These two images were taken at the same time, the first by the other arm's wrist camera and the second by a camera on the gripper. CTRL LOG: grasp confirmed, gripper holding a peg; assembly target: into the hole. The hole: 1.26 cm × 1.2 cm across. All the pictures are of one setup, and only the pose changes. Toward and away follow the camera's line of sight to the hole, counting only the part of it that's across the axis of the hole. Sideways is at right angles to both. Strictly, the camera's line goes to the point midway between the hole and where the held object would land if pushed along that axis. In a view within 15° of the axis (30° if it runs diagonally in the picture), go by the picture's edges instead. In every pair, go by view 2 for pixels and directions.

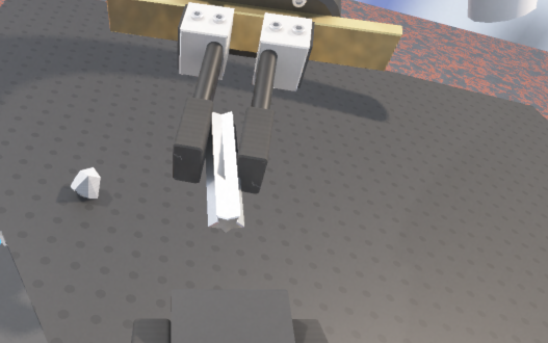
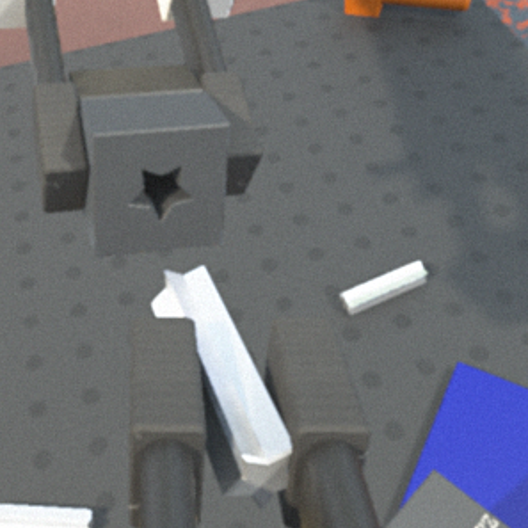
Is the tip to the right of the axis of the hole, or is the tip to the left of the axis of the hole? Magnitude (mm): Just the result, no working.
3.7 mm left
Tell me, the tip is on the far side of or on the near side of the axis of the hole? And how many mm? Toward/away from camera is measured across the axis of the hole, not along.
1.7 mm to the far side
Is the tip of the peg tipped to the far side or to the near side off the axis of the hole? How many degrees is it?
1° to the far side
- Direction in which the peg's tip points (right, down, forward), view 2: [-0.22, -0.43, 0.88]
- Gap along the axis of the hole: 27.4 mm

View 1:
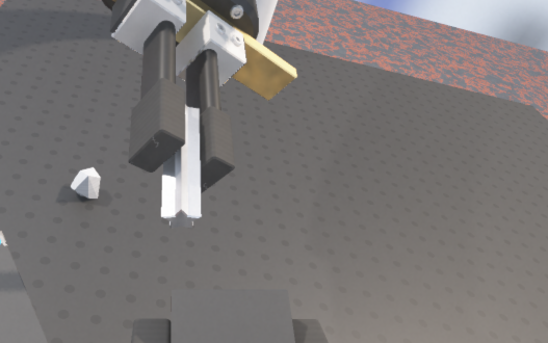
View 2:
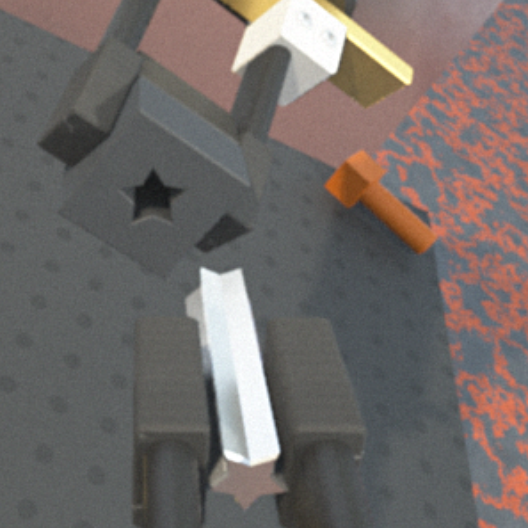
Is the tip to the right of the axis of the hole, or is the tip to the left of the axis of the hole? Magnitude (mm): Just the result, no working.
10.2 mm right
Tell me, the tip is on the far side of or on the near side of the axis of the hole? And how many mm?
4.4 mm to the far side
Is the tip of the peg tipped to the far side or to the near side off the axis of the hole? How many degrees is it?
2° to the far side
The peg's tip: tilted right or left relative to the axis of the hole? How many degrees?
0°
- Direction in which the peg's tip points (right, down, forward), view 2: [-0.01, -0.42, 0.91]
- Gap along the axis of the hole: 24.4 mm
